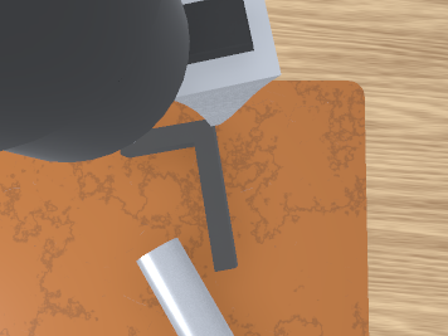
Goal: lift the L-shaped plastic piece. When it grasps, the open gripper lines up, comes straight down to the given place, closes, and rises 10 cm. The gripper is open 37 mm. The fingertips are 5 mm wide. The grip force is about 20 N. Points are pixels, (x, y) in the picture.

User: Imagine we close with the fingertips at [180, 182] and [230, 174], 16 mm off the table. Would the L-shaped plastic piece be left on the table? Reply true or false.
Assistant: false
